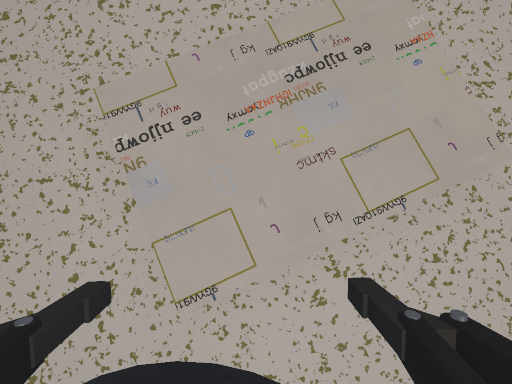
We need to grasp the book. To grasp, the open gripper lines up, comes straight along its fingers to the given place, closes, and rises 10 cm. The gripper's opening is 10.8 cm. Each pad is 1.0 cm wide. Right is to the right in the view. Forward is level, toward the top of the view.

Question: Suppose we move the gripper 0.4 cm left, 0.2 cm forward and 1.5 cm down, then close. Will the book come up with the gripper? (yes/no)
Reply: no

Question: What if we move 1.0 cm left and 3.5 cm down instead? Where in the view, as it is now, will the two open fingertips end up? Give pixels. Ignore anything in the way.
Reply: (126, 279) and (309, 277)

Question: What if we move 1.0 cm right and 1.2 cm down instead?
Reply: (143, 286) and (357, 283)

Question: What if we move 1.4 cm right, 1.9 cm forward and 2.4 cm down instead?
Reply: (162, 248) and (354, 245)
